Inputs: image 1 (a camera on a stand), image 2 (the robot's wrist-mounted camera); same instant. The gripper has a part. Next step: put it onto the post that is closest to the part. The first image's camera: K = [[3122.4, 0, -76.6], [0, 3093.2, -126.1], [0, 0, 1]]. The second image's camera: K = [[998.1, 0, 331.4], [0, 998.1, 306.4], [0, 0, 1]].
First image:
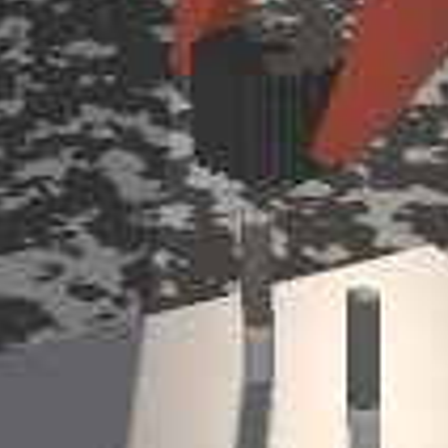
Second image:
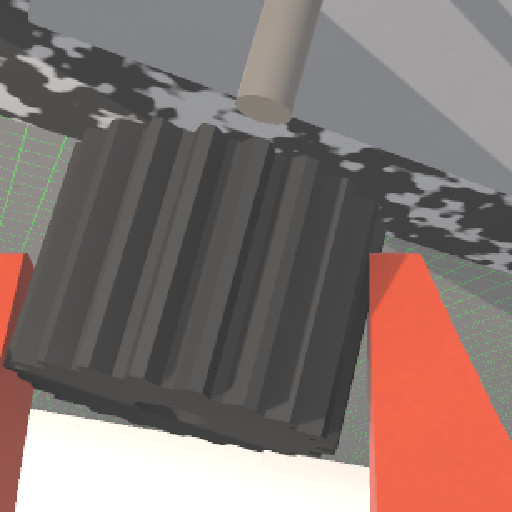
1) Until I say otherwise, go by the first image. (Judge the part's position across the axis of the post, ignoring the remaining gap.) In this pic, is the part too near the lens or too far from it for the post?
Too far
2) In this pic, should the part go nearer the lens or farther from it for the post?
Nearer
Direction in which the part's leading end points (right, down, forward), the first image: [0.05, 0.95, 0.31]
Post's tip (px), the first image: [255, 217]
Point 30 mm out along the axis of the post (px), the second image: [182, 402]
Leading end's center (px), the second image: [231, 197]
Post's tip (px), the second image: [263, 110]
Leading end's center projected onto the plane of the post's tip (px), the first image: [274, 210]
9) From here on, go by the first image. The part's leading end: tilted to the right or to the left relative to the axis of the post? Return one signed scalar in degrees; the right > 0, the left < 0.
0
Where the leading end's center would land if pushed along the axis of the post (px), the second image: [262, 87]
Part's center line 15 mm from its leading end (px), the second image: [188, 353]
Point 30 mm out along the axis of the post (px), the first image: [252, 64]
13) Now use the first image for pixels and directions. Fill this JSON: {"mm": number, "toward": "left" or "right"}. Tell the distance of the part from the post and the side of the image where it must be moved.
{"mm": 3.3, "toward": "left"}
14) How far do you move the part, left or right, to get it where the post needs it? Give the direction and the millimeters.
3.3 mm left
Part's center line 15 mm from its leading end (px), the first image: [271, 76]
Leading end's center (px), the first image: [272, 152]
